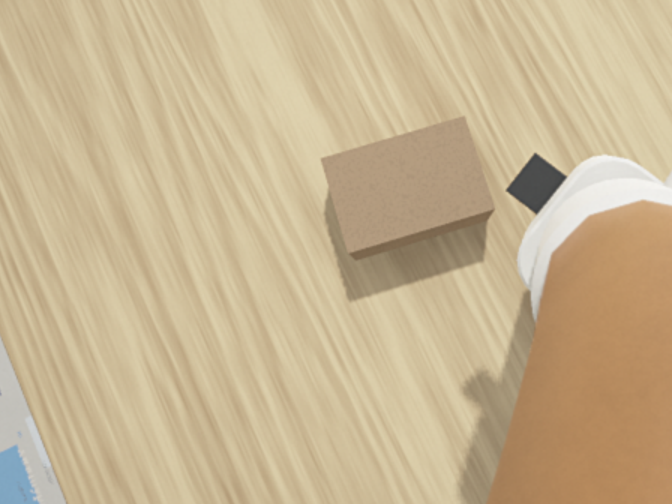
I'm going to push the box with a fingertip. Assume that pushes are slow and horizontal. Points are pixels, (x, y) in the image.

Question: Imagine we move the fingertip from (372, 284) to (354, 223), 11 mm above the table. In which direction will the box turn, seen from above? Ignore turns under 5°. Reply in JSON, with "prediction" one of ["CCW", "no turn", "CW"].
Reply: {"prediction": "CW"}
